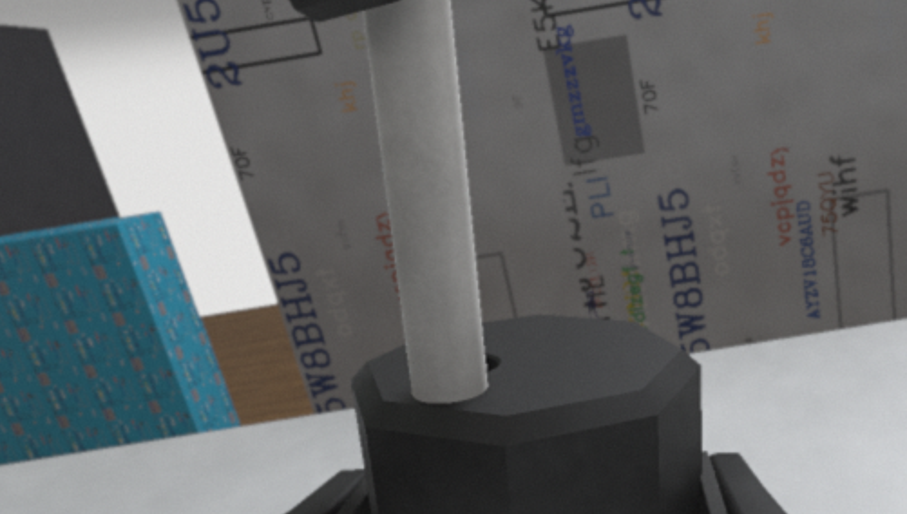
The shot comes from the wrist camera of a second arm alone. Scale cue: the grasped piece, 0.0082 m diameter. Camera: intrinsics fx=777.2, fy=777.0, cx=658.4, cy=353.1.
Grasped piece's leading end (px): [450, 389]
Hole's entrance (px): [461, 364]
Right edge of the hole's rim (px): [498, 360]
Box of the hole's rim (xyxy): [424, 353, 498, 377]
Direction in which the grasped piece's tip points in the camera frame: [0.02, 0.95, 0.31]
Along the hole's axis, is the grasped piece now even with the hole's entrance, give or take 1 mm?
Yes
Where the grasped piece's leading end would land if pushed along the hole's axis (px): [450, 390]
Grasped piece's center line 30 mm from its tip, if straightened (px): [418, 109]
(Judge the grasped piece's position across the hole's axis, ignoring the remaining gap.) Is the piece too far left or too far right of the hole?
left
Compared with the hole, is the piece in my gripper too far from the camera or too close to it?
It's too close to the camera.
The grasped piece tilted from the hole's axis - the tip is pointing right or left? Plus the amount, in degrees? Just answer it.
0°
